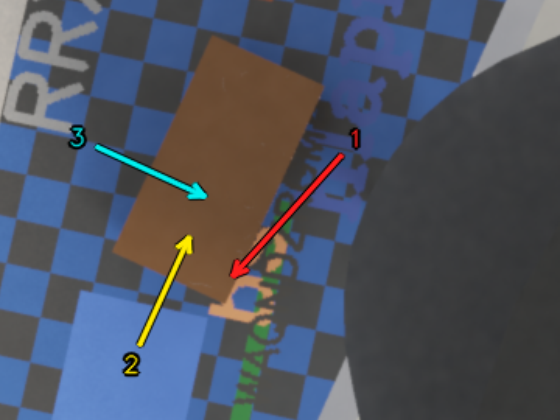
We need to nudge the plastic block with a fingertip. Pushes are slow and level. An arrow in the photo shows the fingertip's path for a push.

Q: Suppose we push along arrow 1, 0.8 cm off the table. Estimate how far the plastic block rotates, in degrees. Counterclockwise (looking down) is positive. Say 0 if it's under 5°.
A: -11
